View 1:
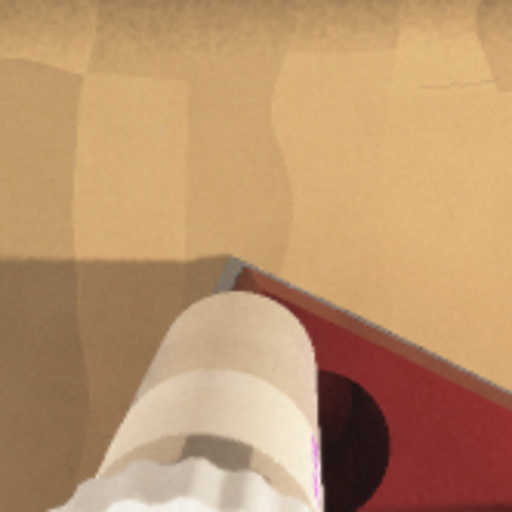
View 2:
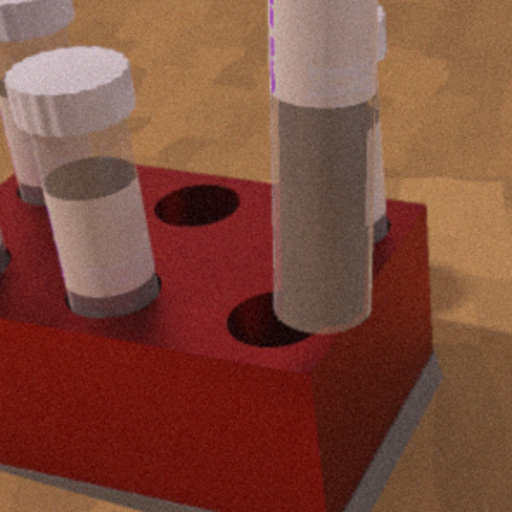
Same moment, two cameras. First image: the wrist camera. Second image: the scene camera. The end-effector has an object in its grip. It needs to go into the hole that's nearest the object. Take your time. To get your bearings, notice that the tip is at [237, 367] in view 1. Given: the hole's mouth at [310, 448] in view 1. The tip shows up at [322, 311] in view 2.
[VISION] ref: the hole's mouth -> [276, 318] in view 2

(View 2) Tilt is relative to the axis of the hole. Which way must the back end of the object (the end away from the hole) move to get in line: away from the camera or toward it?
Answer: Toward it

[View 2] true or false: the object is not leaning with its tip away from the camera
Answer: true

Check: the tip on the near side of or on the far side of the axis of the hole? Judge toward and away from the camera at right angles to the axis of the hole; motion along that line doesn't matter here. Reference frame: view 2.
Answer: near side

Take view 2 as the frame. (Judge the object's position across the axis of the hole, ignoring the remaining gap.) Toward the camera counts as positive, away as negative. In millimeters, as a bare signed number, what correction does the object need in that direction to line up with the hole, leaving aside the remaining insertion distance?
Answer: -15.8

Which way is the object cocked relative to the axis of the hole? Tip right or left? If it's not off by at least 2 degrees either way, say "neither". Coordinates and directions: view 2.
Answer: left

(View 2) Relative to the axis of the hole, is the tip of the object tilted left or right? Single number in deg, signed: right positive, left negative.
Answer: -5
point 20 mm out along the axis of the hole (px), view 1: [323, 473]
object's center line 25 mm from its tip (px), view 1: [229, 403]
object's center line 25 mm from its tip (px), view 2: [322, 223]
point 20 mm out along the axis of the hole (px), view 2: [268, 255]
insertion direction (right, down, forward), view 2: [0.03, 0.84, 0.55]
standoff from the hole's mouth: 11.3 mm
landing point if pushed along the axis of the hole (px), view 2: [326, 346]
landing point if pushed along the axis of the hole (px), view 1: [234, 357]

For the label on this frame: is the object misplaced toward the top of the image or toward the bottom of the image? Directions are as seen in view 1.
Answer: Top
